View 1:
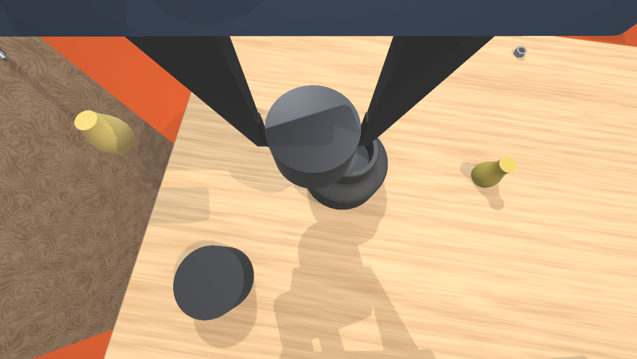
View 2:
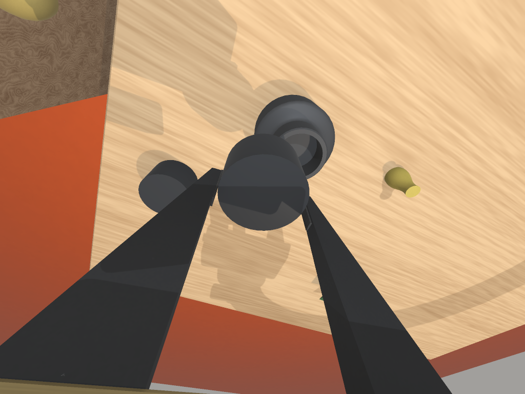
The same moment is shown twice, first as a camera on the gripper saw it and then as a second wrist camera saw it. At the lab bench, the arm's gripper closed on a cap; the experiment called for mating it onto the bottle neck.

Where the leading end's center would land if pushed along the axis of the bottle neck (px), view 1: (313, 161)
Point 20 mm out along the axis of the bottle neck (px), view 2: (303, 169)
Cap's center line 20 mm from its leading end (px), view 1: (313, 136)
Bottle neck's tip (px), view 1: (349, 148)
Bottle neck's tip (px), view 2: (298, 157)
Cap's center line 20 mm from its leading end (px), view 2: (263, 186)
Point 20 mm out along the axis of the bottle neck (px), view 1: (353, 135)
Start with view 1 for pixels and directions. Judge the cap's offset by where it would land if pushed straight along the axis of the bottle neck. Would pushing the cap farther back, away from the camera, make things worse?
No
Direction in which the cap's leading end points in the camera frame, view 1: [-0.01, 0.28, 0.96]
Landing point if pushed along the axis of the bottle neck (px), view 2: (262, 158)
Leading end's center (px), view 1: (313, 150)
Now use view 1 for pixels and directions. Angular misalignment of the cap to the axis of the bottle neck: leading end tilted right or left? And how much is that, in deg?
0 deg
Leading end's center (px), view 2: (262, 170)
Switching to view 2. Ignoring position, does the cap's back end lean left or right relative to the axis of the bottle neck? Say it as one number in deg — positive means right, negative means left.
0
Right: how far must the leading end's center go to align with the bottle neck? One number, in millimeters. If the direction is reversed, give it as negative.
25.9
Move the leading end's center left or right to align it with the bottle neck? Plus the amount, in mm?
25.9 mm right
